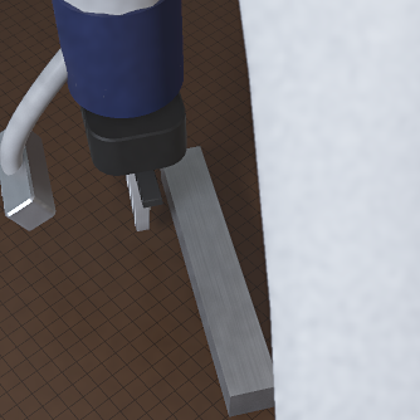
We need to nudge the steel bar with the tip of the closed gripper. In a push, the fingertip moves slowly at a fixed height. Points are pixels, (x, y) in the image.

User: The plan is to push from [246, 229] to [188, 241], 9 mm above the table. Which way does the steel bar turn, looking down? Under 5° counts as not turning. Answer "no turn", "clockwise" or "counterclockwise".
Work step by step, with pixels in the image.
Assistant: In the image, it goes mostly left.
The center of mass is at [213, 269]. Projected to the push's height, it's at [213, 274].
The push's line passes above the center of mass.
Pushing left, above the center of mass, turns it counterclockwise.
Answer: counterclockwise
